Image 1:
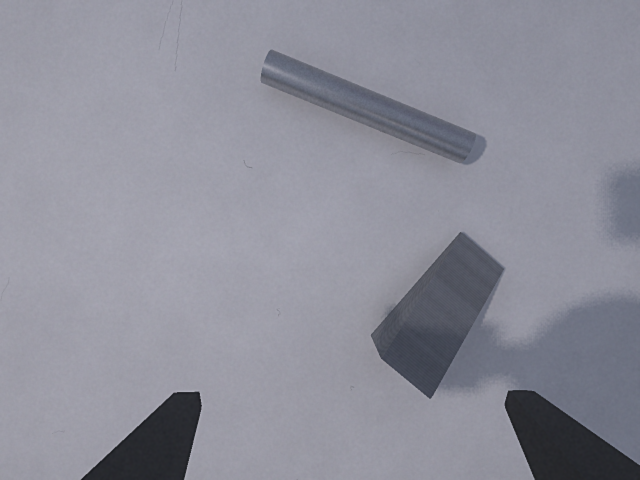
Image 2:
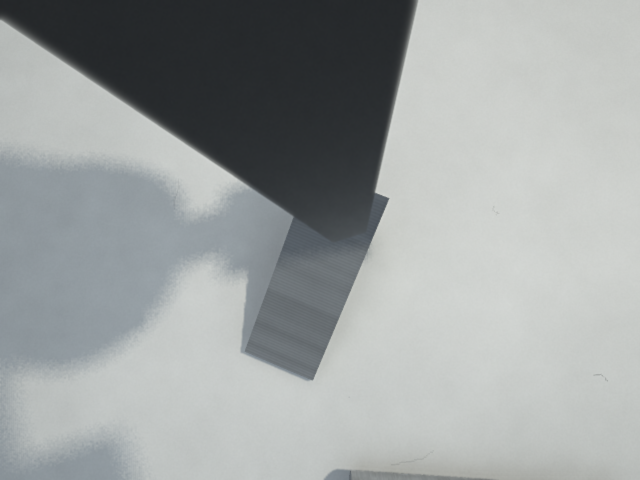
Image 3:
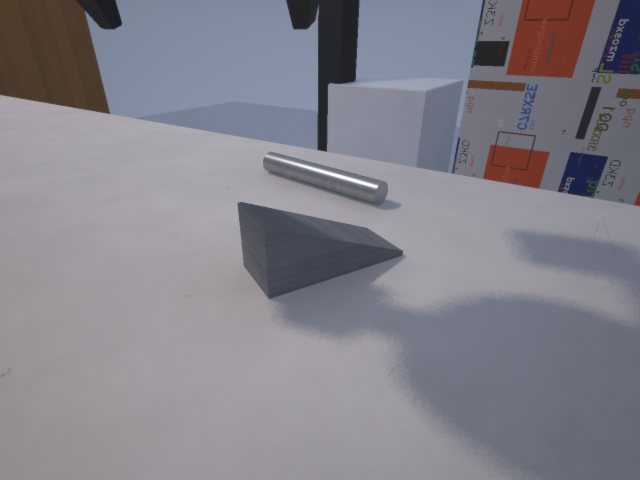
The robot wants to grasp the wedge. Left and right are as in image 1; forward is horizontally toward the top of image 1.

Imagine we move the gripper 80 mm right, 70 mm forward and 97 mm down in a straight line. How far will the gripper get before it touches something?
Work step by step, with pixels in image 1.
Path of the gripper's tip: [354, 398] to [486, 180]
Height above the table: 106 mm to 9 mm
Nothing is in the way.
Answer: All the way
